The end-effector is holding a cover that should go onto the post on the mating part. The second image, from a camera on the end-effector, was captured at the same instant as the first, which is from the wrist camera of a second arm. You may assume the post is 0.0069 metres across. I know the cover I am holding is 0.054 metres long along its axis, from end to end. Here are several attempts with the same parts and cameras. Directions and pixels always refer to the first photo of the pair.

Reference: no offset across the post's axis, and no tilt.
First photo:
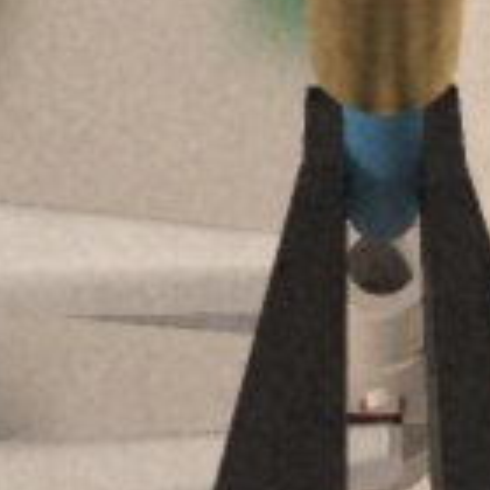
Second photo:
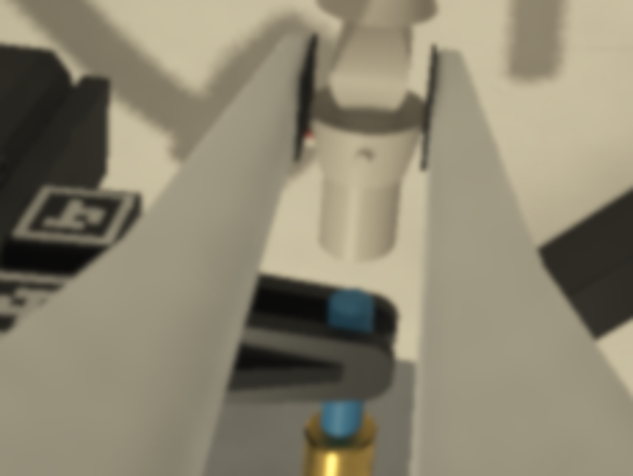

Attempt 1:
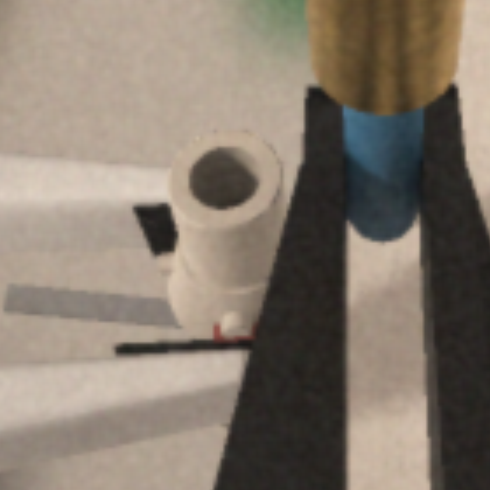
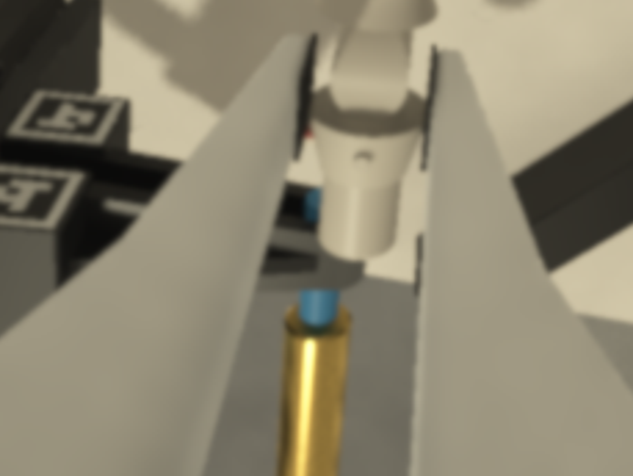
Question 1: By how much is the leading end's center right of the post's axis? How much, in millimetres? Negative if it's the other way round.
-15

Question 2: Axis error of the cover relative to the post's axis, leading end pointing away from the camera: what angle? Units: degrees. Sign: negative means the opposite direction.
0

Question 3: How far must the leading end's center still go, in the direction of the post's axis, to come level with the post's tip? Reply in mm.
3 mm

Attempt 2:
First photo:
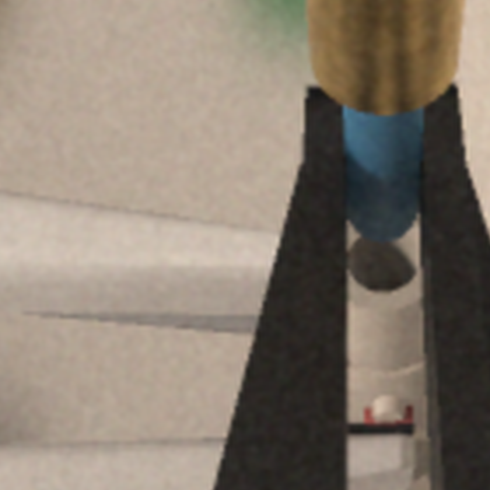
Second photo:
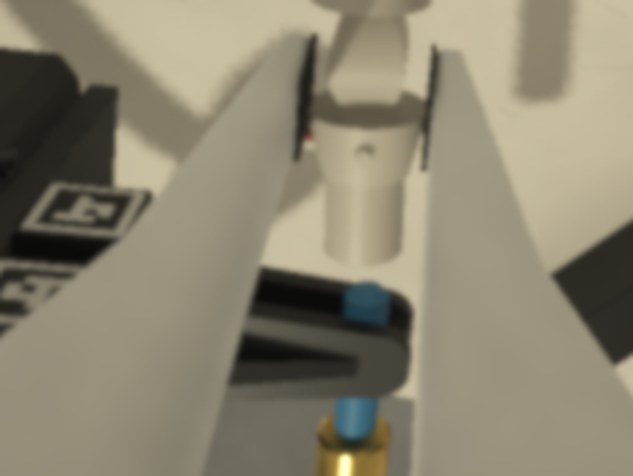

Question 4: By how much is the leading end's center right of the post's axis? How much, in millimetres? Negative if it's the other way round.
0

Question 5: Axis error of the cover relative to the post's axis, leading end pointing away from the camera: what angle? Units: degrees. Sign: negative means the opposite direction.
3

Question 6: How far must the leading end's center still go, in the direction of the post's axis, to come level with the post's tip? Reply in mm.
7 mm
